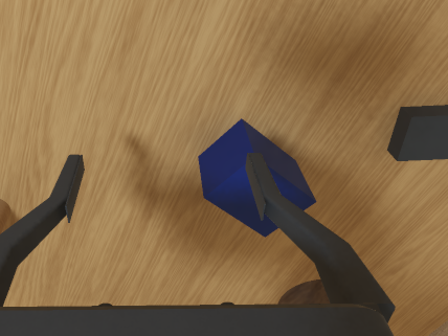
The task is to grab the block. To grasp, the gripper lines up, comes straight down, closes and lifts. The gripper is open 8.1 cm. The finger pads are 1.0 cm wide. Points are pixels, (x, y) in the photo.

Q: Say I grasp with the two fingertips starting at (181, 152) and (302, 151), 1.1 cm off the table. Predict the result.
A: It slips out as the fingers close.
